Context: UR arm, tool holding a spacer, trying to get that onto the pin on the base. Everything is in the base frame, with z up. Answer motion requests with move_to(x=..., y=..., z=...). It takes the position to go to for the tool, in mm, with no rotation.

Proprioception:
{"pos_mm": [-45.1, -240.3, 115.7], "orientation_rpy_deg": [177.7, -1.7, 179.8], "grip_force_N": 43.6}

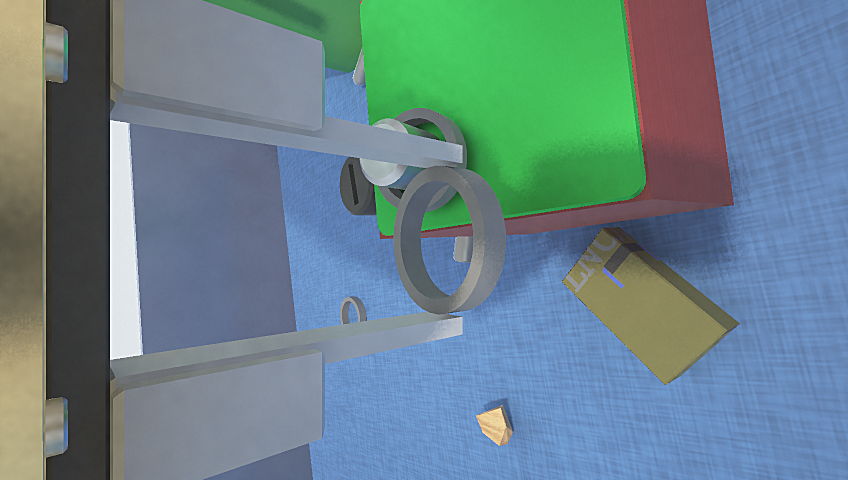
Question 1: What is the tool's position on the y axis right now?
-240.3 mm
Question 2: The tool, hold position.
move_to(x=-45.1, y=-240.3, z=115.7)
